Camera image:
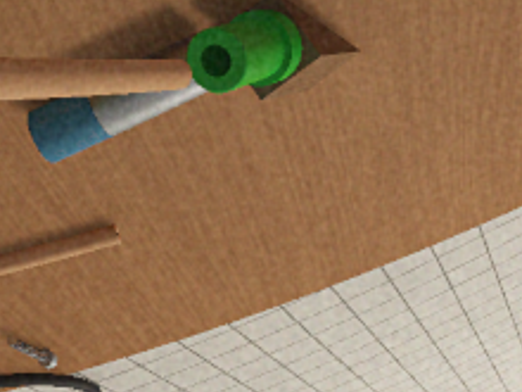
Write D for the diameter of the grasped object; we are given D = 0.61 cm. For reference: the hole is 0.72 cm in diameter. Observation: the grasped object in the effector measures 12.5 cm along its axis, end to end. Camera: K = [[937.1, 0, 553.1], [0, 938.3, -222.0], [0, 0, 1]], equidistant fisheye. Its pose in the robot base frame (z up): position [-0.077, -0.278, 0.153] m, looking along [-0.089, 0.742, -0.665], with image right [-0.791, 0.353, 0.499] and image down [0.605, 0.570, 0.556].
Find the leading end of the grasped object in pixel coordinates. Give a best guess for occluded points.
(178, 74)

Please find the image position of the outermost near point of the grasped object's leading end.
(191, 70)

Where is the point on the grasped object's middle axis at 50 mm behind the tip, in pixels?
(36, 78)

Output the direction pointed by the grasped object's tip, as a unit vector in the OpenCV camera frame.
[0.07, 0.27, 0.96]

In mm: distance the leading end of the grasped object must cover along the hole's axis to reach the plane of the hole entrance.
17 mm

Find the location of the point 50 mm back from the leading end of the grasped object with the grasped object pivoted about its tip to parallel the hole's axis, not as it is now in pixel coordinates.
(47, 111)

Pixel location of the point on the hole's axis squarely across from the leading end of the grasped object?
(184, 69)

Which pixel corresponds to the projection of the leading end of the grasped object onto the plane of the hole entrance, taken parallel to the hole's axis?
(210, 64)

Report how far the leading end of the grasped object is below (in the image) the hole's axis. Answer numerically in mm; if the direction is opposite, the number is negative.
0

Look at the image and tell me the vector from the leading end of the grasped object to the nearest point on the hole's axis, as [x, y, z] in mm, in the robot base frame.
[-1.6, 0.0, 0.0]

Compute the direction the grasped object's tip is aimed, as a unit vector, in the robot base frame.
[0.03, 0.89, -0.46]

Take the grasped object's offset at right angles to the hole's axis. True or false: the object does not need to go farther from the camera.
True

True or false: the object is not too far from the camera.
False
